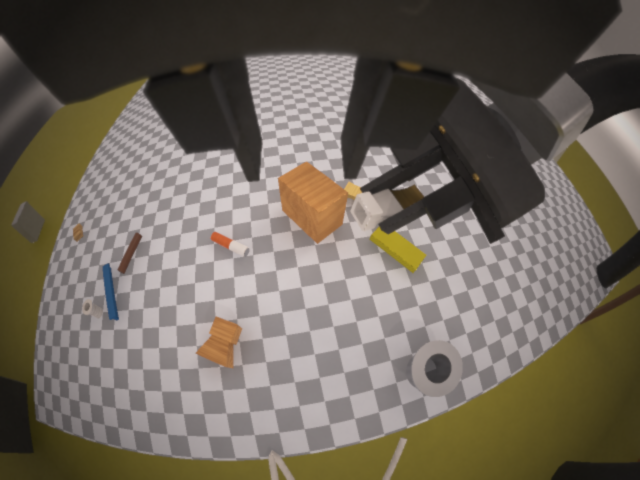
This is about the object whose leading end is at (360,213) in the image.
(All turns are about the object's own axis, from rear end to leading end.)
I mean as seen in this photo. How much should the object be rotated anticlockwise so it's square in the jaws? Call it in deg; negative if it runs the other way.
-10

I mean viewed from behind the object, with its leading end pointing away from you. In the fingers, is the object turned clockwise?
Yes
